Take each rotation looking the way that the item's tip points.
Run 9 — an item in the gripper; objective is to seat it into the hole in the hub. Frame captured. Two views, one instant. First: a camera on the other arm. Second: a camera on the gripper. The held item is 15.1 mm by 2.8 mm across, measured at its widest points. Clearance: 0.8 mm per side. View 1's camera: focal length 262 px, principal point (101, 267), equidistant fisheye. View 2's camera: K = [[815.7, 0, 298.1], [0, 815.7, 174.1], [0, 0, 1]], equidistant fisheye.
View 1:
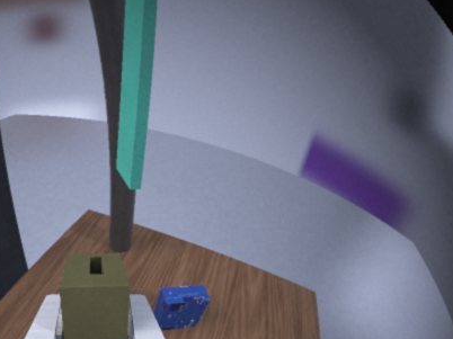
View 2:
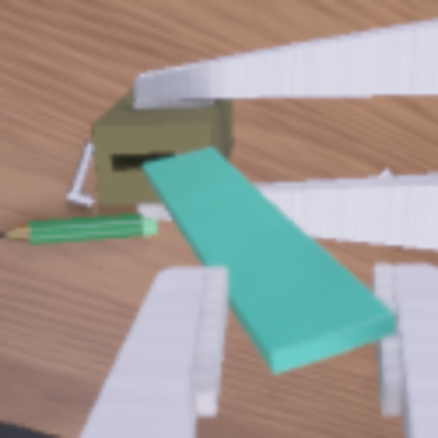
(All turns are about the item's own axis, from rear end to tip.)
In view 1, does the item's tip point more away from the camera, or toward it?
away
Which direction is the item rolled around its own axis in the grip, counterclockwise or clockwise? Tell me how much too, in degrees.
8.3° counterclockwise
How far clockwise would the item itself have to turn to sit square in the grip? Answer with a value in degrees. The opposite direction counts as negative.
8.3
